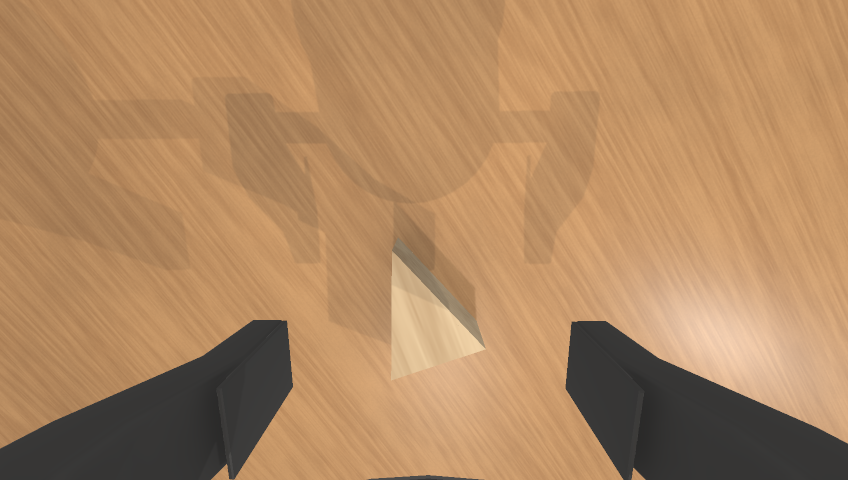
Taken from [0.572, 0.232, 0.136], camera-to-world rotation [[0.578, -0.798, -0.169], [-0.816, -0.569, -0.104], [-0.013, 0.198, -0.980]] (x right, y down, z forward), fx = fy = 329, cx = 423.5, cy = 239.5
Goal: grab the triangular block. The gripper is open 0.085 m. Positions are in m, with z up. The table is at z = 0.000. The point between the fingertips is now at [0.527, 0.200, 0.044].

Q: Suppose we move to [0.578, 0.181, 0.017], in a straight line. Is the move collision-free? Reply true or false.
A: false
